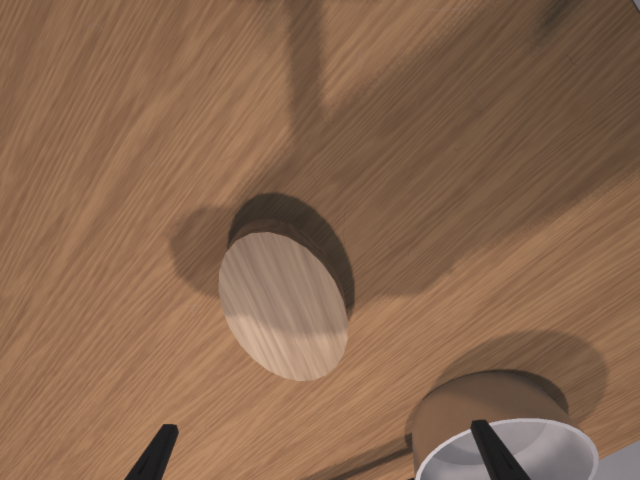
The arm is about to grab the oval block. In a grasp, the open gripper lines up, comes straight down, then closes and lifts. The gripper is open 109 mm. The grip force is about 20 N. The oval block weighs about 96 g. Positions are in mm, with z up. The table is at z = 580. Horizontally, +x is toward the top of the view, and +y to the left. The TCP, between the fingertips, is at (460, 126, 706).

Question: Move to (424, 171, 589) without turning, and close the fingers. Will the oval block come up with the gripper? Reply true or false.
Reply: false

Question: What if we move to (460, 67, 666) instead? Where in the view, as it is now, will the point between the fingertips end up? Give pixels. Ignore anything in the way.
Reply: (447, 347)

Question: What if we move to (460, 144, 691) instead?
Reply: (278, 392)
